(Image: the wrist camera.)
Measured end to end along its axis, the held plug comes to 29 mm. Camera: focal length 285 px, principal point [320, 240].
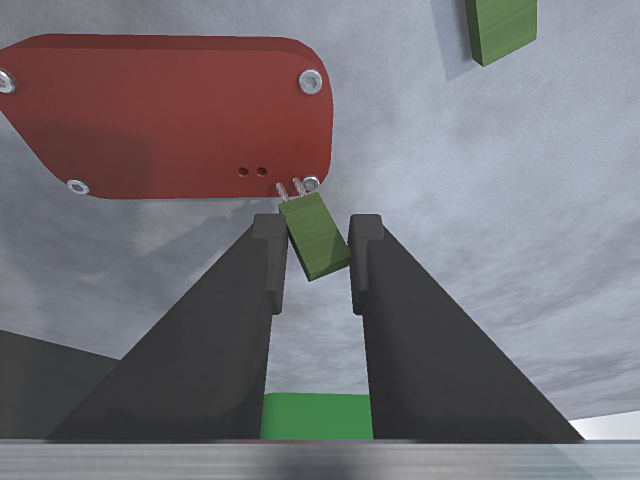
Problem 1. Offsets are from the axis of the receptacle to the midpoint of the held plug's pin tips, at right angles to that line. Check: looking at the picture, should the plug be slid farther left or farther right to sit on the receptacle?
Farther left

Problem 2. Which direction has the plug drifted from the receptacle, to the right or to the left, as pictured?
It has drifted to the right.

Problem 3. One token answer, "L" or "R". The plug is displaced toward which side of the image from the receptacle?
R

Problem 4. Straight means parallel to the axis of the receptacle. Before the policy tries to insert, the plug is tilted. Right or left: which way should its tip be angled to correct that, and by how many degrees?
Right, 24 degrees

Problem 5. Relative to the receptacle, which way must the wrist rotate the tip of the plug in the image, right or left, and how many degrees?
Right, 24 degrees

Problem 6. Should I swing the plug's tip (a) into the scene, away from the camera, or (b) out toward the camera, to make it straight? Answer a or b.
a
